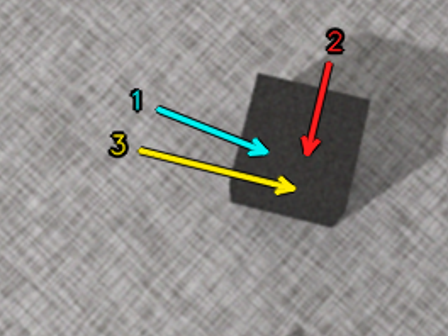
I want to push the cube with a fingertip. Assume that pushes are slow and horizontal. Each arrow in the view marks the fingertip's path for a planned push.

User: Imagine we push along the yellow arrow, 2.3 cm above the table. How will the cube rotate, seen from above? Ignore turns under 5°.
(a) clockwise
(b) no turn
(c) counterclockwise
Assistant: c
